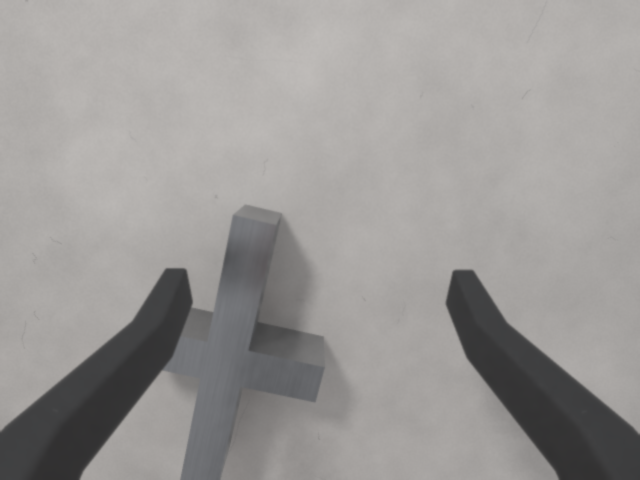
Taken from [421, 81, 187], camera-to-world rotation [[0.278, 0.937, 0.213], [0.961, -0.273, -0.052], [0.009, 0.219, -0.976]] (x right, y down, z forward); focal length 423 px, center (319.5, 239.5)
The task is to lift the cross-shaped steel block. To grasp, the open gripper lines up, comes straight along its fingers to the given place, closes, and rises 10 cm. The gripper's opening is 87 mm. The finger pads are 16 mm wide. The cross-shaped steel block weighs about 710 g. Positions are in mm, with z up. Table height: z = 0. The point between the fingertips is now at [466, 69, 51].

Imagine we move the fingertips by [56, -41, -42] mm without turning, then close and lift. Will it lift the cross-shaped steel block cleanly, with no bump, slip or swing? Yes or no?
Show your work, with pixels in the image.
Open fingertips: [175, 390] and [361, 390]
Their height above the table: 9 mm
Way in: clear.
The fingers overlap it by 24 mm from their tips.
Width at the pads: 18 mm
Once gripped, the pads press on it head-on.
Weight: about 710 g
Center of mass: [230, 348]
The pads can hold that.
Answer: Yes
